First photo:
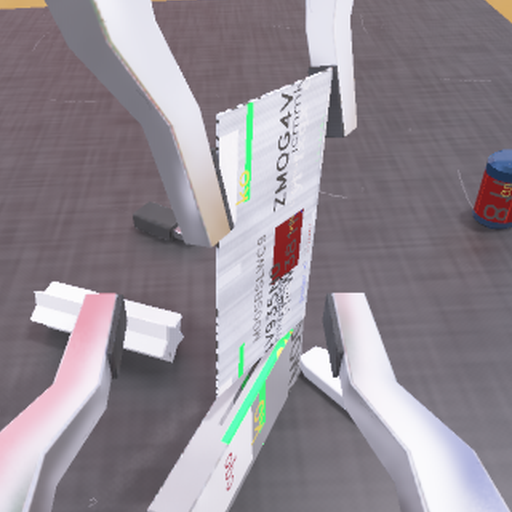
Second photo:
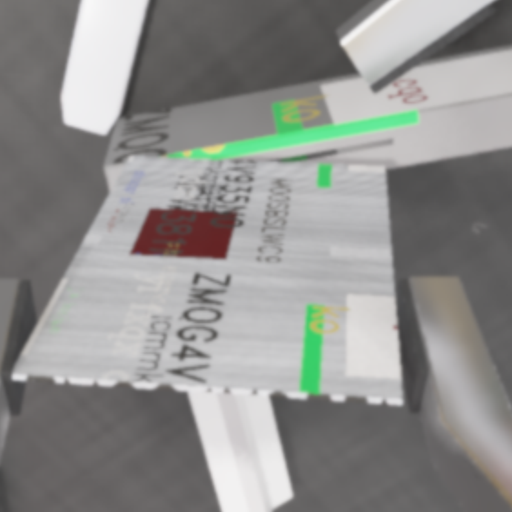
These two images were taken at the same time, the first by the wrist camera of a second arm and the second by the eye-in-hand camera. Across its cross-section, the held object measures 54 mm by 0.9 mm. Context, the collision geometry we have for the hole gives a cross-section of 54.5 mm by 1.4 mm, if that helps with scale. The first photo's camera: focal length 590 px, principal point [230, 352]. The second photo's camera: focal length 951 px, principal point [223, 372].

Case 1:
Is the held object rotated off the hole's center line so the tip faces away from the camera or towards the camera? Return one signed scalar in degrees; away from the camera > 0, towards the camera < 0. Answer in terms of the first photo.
-7

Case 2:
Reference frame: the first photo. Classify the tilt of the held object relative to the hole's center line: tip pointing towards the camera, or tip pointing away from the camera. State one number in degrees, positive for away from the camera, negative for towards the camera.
-7

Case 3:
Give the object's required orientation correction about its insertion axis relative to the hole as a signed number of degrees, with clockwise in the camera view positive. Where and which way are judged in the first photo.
-10°

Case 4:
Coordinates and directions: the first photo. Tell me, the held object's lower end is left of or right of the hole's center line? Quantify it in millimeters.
right, 3.5 mm

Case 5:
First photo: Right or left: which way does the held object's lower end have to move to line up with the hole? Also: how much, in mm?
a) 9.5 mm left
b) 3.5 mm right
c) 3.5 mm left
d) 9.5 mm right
c

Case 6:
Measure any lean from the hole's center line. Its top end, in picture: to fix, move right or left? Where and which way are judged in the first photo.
left

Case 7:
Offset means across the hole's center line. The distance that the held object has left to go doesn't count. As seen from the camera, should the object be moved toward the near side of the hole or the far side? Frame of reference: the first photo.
near

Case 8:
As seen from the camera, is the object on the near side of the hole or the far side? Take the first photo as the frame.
far

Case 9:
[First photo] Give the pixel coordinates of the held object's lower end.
[263, 353]

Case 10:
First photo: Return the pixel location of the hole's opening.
[253, 367]

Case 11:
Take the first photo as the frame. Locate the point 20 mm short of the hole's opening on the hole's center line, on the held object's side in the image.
[253, 325]

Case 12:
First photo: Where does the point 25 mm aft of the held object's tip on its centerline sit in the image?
[267, 292]

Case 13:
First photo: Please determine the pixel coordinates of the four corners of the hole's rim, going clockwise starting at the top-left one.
[279, 320], [283, 321], [223, 423], [219, 422]

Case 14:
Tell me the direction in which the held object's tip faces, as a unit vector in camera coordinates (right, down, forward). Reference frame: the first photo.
[-0.02, 0.78, 0.62]

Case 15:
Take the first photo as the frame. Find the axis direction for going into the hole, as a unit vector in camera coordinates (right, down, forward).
[0.04, 0.70, 0.71]

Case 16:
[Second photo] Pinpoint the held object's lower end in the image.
[256, 162]

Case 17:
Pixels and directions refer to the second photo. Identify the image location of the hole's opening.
[268, 163]

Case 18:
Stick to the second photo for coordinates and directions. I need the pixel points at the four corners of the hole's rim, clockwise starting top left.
[149, 182], [388, 139], [389, 145], [151, 188]

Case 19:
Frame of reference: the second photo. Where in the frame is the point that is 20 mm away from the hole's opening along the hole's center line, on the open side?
[273, 197]

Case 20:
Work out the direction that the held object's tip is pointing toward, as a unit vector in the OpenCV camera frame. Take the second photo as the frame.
[0.11, -0.54, 0.83]

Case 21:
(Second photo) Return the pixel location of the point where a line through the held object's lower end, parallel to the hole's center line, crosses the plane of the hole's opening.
[255, 153]

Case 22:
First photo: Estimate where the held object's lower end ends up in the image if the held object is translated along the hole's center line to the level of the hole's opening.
[263, 365]

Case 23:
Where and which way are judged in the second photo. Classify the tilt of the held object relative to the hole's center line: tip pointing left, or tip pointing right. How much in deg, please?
right, 7°

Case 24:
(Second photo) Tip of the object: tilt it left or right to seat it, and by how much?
Left by 7°
